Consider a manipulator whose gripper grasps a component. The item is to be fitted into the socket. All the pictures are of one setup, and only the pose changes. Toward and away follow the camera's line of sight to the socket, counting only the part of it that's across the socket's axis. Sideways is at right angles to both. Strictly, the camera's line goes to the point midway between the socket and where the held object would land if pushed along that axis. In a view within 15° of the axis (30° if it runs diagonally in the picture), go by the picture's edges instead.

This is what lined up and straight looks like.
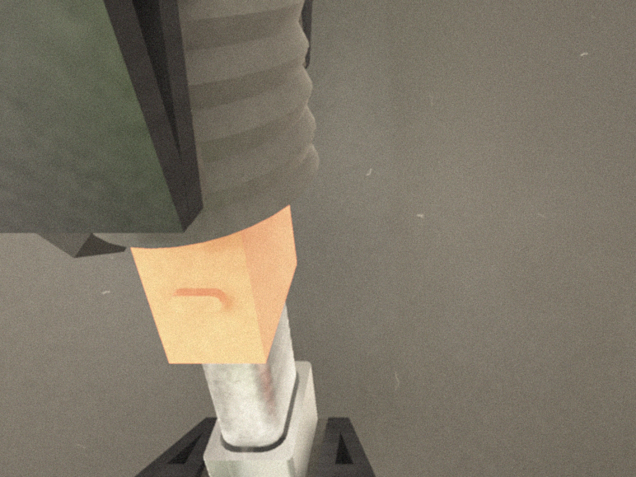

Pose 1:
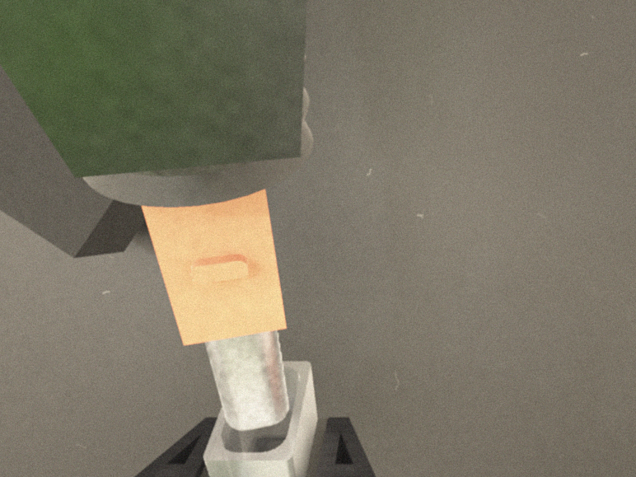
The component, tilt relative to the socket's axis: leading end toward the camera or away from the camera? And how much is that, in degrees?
0°
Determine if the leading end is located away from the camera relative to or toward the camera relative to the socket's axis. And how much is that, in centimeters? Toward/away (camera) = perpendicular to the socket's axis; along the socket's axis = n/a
0.0 cm
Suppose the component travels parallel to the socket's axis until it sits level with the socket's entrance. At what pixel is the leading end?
(260, 405)

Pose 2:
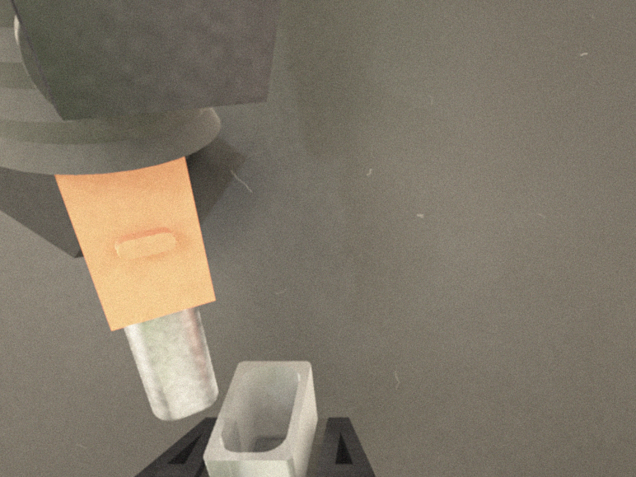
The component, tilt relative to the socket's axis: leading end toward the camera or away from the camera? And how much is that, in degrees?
toward, 1°
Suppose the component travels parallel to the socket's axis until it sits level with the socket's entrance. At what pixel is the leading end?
(186, 407)

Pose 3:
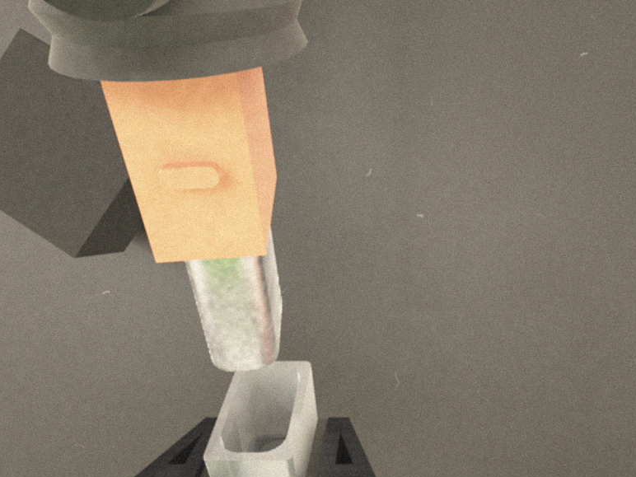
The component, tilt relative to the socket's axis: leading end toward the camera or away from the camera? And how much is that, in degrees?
0°
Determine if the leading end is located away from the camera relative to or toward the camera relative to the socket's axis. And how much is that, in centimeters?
away, 0.2 cm
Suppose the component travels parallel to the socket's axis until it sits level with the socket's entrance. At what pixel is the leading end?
(263, 396)

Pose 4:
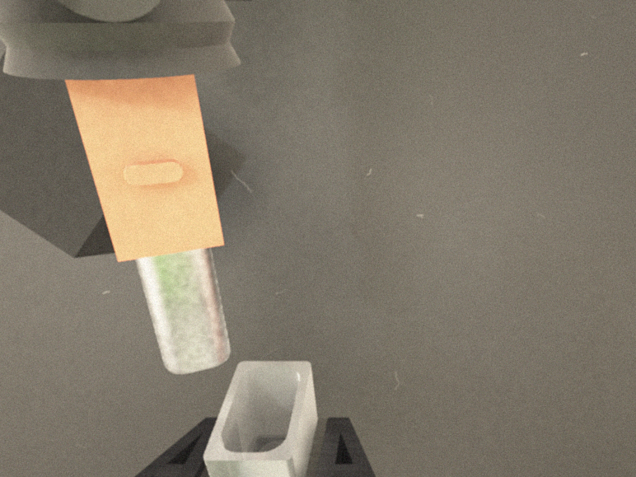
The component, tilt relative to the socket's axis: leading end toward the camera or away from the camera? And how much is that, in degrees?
toward, 5°
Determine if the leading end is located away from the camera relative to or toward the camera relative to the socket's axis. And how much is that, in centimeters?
away, 0.7 cm
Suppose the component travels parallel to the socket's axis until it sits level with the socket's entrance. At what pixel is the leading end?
(209, 391)

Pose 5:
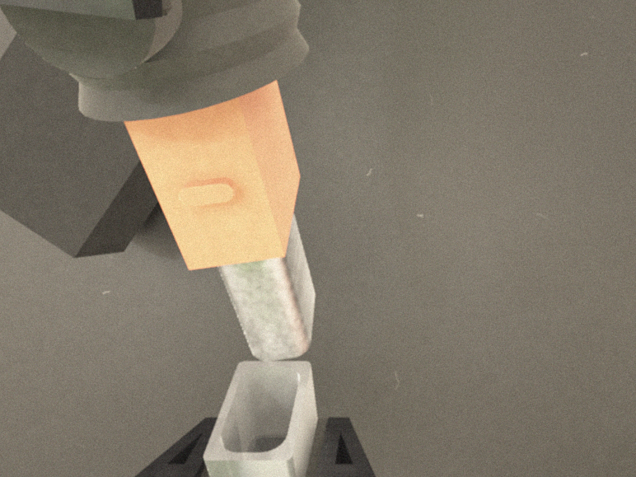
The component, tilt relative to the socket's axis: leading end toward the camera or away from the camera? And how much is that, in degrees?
away, 1°
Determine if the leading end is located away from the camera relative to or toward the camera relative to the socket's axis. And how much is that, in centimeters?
away, 0.7 cm
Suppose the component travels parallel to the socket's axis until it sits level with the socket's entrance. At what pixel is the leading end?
(294, 373)

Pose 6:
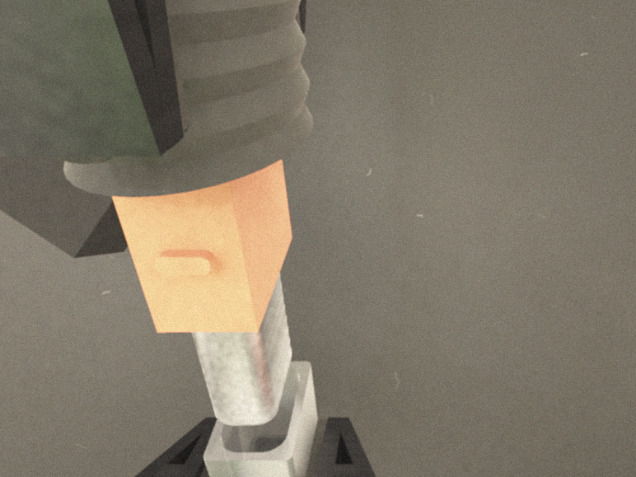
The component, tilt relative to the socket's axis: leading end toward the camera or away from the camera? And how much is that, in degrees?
0°
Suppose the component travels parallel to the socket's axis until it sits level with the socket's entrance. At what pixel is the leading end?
(261, 405)

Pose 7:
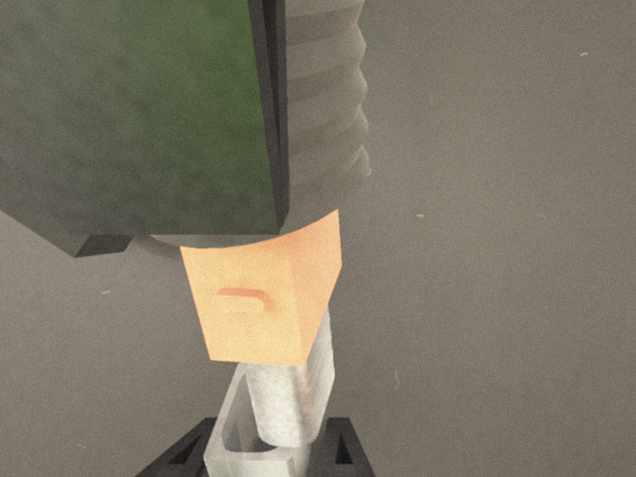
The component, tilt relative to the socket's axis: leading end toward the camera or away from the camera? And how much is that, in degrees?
0°
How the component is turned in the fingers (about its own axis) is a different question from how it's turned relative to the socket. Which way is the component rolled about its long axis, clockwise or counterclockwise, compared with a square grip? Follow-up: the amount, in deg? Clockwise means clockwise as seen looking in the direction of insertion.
clockwise, 6°
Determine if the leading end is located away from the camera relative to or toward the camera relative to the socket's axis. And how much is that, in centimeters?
toward, 0.2 cm
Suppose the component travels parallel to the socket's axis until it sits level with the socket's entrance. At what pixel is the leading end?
(299, 405)
